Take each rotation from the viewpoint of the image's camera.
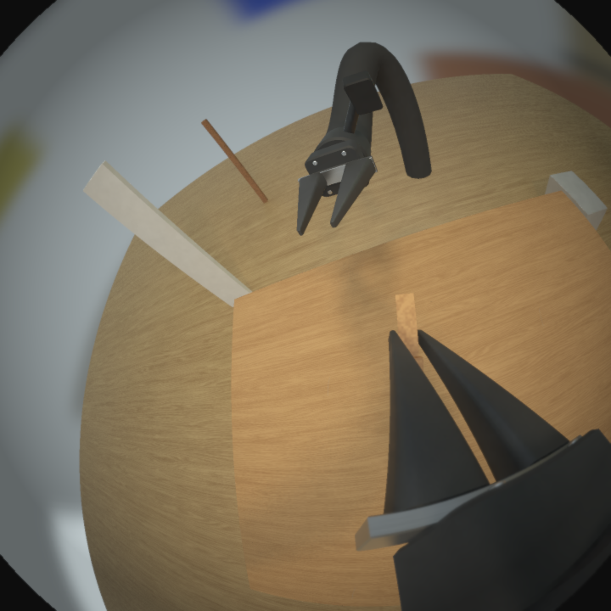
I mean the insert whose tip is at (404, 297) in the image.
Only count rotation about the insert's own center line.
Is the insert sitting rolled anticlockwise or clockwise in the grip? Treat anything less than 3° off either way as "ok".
Anticlockwise
